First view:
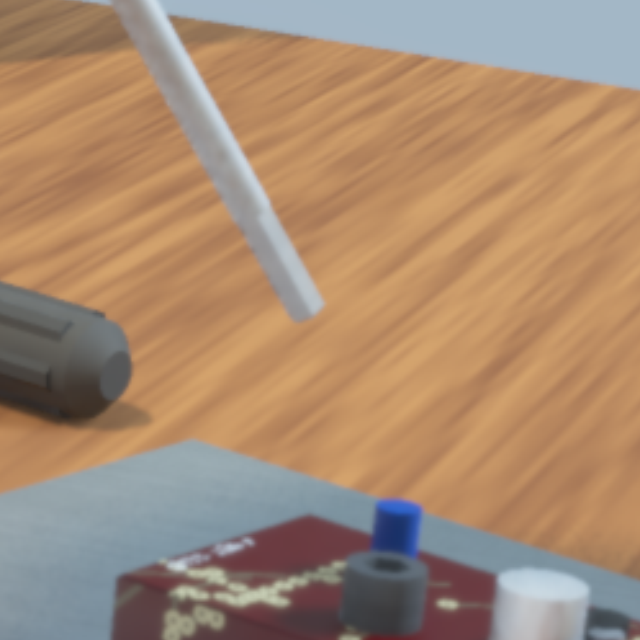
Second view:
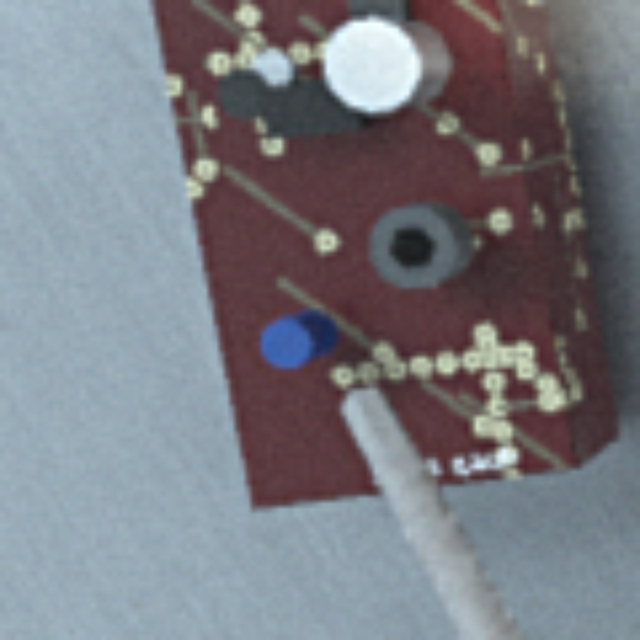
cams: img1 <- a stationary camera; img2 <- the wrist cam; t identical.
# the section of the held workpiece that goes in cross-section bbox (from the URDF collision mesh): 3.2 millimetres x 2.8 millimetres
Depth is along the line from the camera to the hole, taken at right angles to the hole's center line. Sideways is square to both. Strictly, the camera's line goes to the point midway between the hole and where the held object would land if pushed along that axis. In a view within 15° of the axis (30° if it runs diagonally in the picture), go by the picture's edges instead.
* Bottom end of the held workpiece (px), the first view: (308, 312)
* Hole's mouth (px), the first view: (387, 565)
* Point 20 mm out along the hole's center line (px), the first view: (416, 327)
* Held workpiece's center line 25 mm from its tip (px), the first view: (163, 54)
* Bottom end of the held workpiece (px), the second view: (364, 404)
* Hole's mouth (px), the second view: (412, 248)
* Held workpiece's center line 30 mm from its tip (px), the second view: (473, 602)
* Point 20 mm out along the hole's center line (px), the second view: (317, 280)
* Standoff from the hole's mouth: 19 mm
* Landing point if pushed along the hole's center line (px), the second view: (449, 361)
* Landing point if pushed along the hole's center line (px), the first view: (282, 536)
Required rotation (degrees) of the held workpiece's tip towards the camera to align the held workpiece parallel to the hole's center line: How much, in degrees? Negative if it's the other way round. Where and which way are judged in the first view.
13.4
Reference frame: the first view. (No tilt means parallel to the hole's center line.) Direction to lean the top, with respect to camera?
Away from the camera.
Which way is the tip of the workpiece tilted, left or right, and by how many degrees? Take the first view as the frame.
Right, 32.4 degrees
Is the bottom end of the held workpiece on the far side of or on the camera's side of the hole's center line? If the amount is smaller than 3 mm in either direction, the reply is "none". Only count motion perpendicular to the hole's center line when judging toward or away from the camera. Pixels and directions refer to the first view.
Far side
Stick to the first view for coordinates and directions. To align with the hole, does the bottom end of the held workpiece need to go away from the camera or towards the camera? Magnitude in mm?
Towards, 4 mm
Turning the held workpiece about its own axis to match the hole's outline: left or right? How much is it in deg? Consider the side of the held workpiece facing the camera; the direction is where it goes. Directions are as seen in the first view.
Hard to tell from this view: probably between 15.0° left and 16.0° right. I'd look again from closer, or from another side.
